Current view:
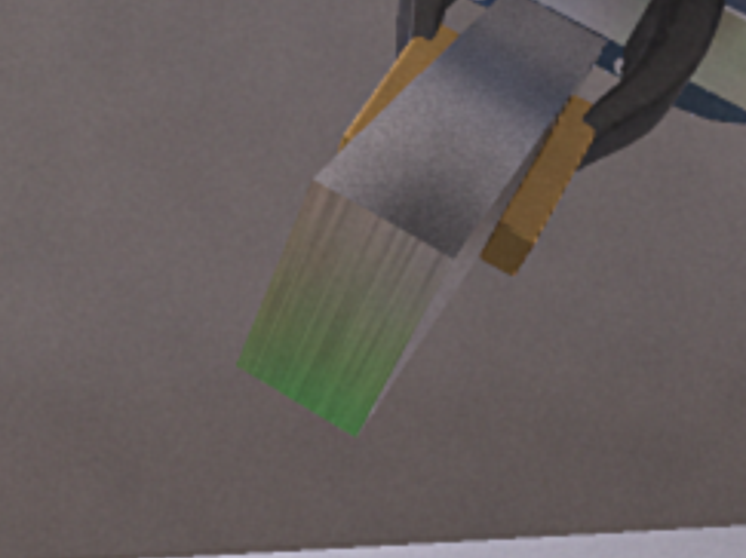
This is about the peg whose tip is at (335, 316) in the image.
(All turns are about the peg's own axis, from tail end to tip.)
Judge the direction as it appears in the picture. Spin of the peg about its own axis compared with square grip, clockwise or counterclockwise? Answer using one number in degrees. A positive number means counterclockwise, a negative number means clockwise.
0
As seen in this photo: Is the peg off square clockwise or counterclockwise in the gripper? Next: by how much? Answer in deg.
0 degrees
